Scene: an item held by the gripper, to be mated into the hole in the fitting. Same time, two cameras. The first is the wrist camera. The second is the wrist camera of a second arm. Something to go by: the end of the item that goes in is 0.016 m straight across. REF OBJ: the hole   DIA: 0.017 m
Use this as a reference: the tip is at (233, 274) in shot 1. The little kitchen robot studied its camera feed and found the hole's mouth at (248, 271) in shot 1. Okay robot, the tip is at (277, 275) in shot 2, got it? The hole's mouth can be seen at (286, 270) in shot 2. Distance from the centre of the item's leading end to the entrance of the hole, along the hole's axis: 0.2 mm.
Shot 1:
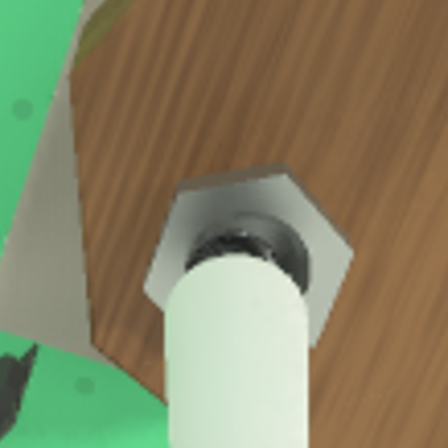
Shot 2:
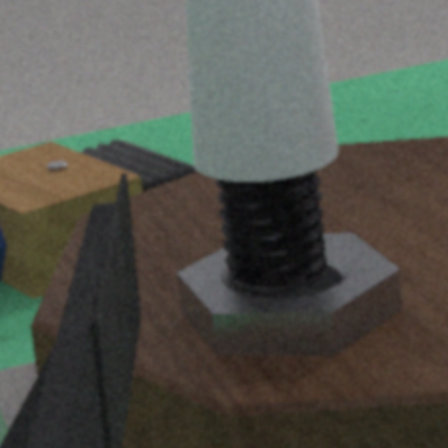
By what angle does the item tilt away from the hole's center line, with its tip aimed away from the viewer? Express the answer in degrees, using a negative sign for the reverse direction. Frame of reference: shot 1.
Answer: 0
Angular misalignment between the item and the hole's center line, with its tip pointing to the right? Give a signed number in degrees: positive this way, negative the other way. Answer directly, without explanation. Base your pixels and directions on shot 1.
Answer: 0
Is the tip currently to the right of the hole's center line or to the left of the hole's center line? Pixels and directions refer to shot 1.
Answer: left
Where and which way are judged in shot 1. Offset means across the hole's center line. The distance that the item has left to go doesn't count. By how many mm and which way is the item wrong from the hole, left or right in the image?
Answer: 2.3 mm left
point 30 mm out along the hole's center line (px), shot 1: (253, 349)
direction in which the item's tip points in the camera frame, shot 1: [0.02, -0.39, 0.92]
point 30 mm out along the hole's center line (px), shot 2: (270, 83)
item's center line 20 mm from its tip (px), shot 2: (265, 150)
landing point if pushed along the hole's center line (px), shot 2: (277, 276)
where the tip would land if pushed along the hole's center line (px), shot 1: (233, 273)
